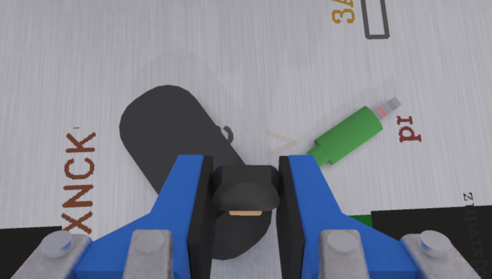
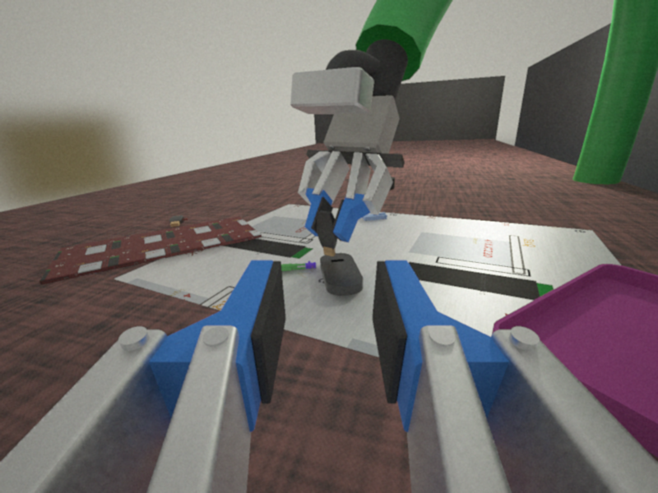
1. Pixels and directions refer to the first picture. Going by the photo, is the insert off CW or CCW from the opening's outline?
It's off 37° CW.
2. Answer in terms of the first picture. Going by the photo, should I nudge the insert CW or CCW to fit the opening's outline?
Nudge it 37° CCW.
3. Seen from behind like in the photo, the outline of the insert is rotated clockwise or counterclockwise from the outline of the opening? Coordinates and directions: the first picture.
clockwise
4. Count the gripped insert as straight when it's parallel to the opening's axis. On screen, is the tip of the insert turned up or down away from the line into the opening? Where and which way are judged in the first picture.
down
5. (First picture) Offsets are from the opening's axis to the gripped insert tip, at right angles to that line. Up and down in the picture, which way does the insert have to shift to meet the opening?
Up
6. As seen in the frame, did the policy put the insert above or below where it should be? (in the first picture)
Below
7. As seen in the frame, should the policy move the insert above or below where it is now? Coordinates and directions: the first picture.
Above
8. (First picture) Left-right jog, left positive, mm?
8.1 mm
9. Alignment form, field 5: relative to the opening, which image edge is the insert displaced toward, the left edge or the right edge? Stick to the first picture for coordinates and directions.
Right edge
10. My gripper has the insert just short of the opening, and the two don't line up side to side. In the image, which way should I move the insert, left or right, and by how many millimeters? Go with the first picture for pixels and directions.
Left, 8.1 mm
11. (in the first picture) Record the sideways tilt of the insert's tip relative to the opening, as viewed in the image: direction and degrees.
Right, 2°
